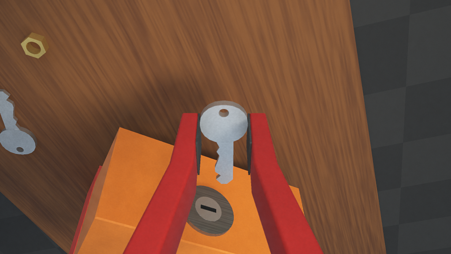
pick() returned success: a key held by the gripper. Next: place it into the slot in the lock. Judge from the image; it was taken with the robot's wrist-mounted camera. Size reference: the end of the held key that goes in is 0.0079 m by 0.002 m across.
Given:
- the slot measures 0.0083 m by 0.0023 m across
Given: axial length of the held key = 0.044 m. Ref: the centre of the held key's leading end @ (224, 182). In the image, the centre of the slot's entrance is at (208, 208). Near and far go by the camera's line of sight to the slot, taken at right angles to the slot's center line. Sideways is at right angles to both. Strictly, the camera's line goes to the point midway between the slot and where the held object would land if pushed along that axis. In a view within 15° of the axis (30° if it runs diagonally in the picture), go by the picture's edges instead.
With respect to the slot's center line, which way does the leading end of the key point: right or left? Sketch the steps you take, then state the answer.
Leading end at (224, 182)
30 mm back along its center line: (223, 130)
If it were straight, that would be at (257, 137)
The difference has a component of 30.5 px left
At about 2.46 px/mm, that's 30.5 / 2.46 = 12.4 mm
Its tail end leans asin(12.4 / 30) = 24° that way, so its leading end points right
Answer: Right
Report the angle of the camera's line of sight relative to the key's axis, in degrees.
44°
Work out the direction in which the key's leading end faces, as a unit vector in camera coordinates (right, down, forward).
[0.00, 0.78, 0.62]
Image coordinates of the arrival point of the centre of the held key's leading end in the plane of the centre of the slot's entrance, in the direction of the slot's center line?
(206, 206)
